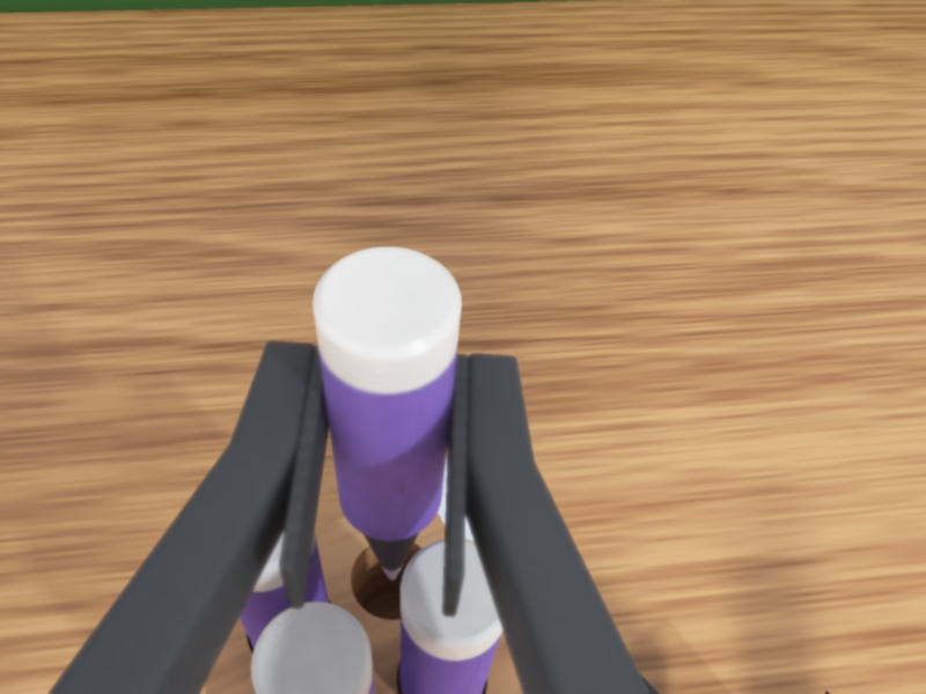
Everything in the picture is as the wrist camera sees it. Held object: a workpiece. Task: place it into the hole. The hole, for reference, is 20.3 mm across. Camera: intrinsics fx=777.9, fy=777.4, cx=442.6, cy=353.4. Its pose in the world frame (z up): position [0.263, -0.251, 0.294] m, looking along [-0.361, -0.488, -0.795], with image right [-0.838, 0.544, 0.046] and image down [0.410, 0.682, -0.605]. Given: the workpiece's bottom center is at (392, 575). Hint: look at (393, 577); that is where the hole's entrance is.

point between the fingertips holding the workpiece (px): (391, 375)
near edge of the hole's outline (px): (393, 619)

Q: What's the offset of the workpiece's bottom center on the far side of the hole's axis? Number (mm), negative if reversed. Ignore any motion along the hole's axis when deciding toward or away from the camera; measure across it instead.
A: -5

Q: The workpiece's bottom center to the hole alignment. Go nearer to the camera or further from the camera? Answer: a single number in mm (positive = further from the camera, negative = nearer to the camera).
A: +5

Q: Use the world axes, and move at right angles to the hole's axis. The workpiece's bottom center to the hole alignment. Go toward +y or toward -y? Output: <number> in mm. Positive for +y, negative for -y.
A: -4

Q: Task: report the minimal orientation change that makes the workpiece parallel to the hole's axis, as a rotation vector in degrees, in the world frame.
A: [0, 0, 0]
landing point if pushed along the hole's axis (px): (392, 598)

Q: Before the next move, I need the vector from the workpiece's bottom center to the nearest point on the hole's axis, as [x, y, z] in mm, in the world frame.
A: [-2.8, -4.3, 0.0]
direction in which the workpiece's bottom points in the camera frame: [-0.05, 0.61, 0.79]

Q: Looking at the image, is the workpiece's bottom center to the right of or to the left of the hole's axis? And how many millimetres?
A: 0 mm
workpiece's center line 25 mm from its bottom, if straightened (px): (391, 527)

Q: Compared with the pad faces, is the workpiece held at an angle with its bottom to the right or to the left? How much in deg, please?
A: 1° right
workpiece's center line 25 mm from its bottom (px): (391, 527)

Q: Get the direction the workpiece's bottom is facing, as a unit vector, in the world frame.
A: [0.00, 0.00, -1.00]
